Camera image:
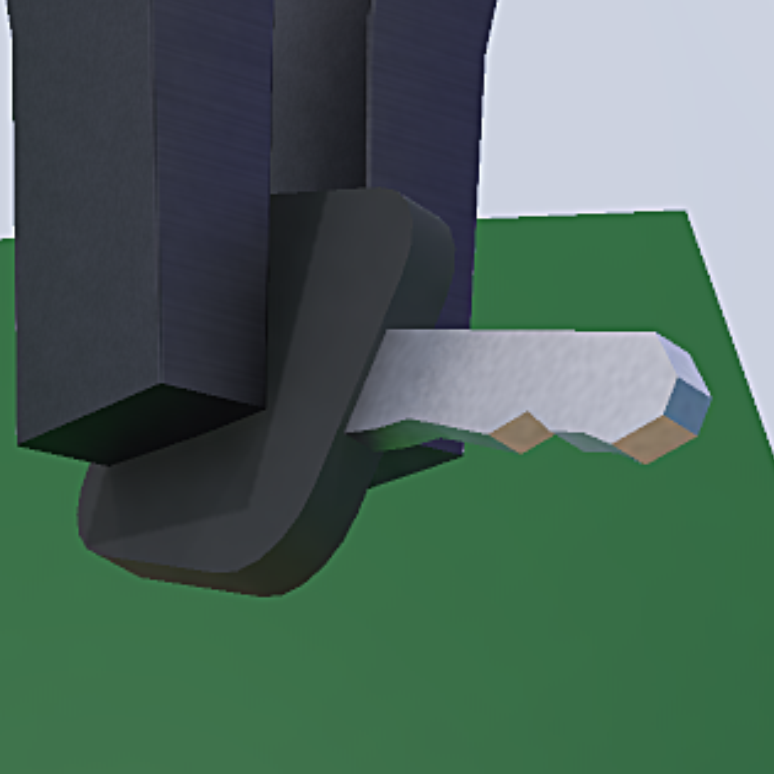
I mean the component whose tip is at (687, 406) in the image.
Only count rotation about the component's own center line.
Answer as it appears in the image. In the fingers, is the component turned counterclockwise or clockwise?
Clockwise
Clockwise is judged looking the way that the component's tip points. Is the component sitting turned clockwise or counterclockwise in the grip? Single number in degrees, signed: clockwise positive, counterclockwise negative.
-14.6
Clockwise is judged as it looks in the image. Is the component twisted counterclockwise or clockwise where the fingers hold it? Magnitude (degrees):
Clockwise, 14.6 degrees
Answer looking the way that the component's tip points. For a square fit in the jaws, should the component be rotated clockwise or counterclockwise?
Clockwise
